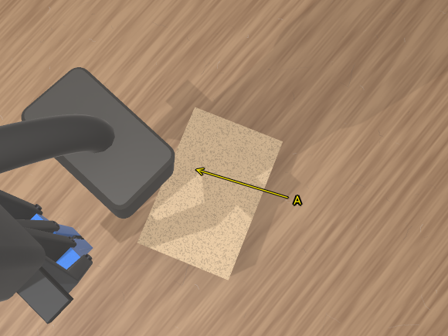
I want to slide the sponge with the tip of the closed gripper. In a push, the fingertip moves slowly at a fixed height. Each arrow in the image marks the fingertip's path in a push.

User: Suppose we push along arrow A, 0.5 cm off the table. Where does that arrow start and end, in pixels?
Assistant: From [287, 197] to [196, 169]

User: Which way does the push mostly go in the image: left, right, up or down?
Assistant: left

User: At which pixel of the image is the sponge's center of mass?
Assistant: [211, 193]

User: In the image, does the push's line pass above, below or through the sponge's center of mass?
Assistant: Above it

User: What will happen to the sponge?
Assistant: It slides, and turns counterclockwise by about 45° (seen from above).
